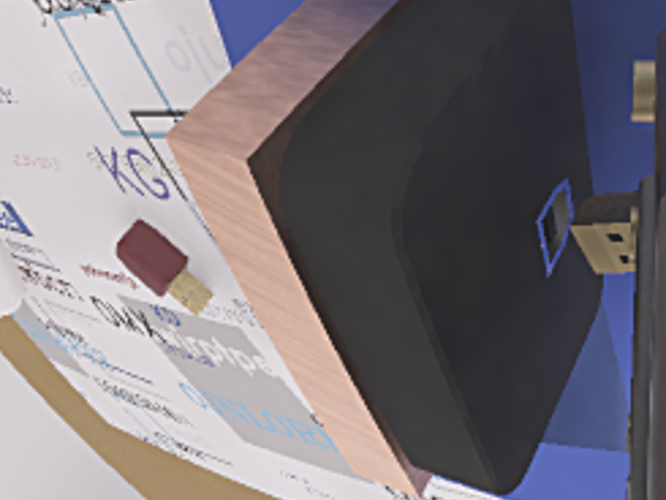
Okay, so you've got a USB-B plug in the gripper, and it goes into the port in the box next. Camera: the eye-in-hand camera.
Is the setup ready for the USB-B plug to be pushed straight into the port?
Not yet. Tilt the USB-B plug's tail end 13° toward the bottom of the picture and 16° further from the camera, pivoting on its tip. Roll it 2° anticlockwise, as seen from its tail end. Move the USB-B plug 6.4 mm further from the camera. Then slide it straight in.
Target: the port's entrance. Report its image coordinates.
(556, 222)
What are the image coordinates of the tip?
(591, 230)
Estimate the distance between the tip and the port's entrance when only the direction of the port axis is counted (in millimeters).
7.0
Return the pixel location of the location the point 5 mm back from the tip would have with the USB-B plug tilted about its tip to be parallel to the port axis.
(629, 238)
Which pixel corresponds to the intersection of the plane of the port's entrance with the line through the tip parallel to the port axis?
(540, 219)
